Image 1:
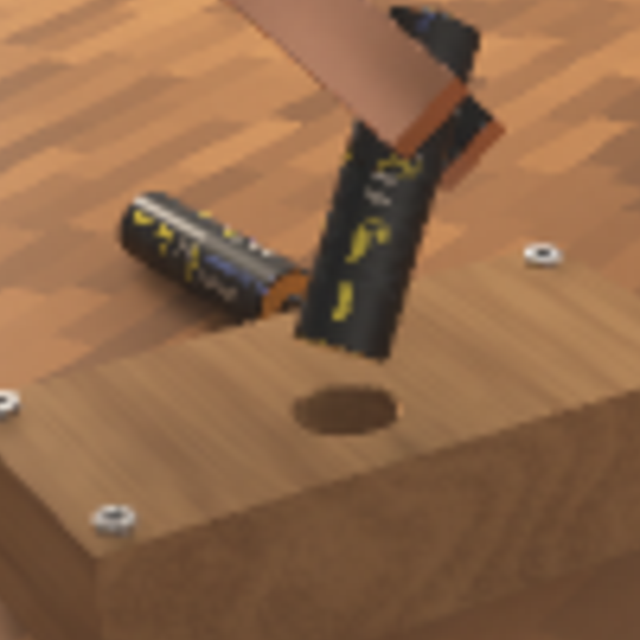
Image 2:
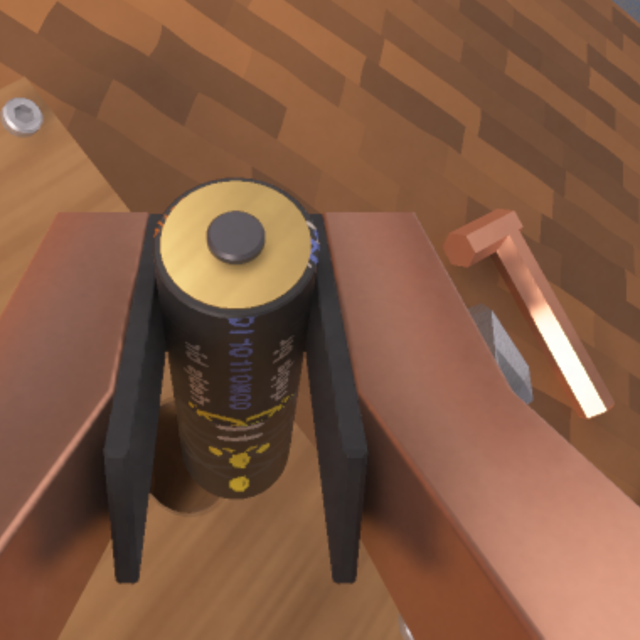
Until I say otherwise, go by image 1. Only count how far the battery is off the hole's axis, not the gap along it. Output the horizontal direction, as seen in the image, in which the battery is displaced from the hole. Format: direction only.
left
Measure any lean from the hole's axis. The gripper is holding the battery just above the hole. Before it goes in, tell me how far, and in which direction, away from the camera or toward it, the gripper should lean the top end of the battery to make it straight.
28 degrees, toward the camera
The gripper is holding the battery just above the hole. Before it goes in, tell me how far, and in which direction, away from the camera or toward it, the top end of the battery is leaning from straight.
28 degrees, away from the camera
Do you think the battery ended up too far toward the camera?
Yes
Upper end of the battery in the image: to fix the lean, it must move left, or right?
left
